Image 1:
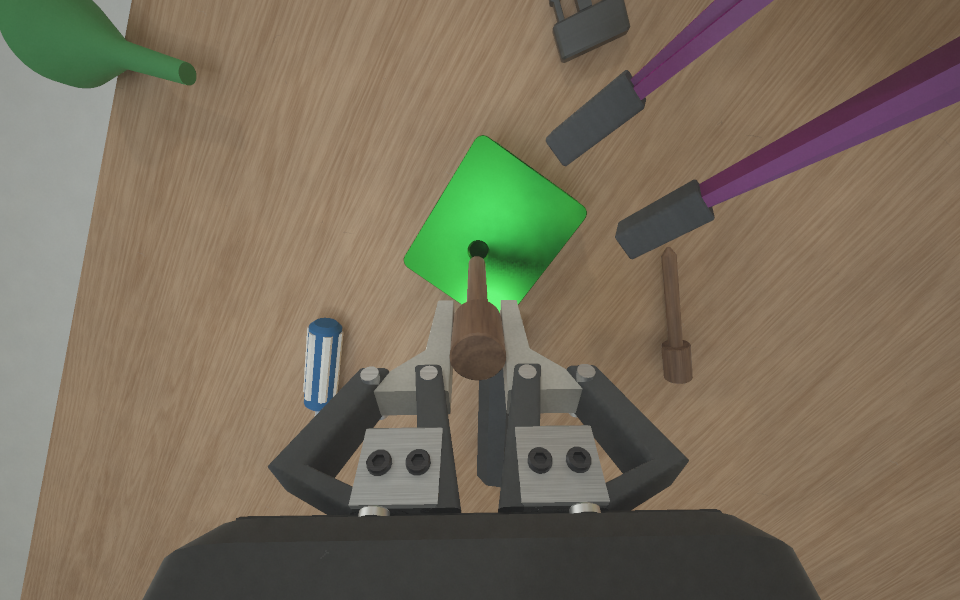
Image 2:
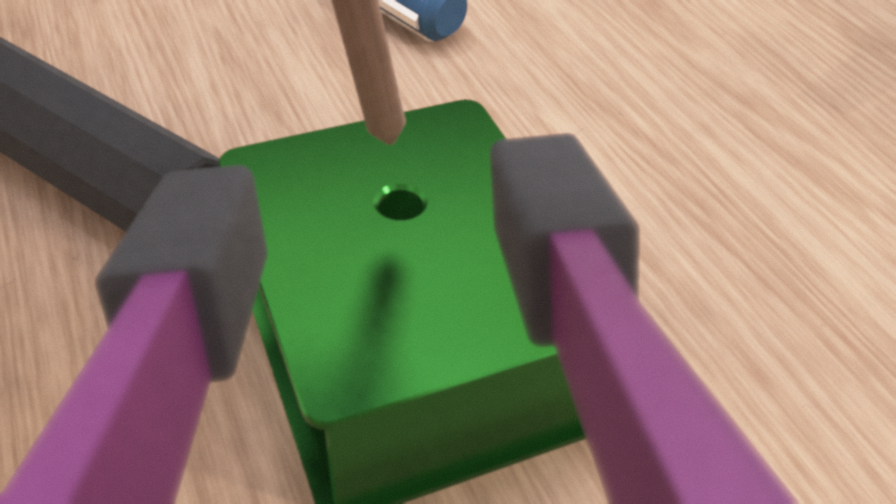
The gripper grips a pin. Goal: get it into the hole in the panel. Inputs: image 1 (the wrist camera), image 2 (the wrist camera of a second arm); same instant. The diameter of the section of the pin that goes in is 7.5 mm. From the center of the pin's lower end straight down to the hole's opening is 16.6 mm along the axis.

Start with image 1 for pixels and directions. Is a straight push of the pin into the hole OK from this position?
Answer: Not yet. Swing the pin's rear end 9 deg left and 6 deg toward the top of the picture, pivoting on its tip. Shift the pin 2 mm left and 1 mm toward the top of the picture. Then guide it straight in.
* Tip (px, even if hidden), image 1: (476, 261)
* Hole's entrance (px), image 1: (478, 251)
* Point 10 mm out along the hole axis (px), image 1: (475, 255)
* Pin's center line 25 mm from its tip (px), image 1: (477, 281)
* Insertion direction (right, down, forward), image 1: [0.14, -0.32, 0.94]
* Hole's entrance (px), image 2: (400, 201)
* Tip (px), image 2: (390, 141)
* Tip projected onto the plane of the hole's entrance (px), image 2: (391, 204)
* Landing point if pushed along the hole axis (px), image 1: (481, 253)
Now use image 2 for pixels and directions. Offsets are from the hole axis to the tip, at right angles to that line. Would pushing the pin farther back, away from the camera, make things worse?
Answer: No
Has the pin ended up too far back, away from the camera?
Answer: No
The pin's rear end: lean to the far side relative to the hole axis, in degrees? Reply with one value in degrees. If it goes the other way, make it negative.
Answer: -4
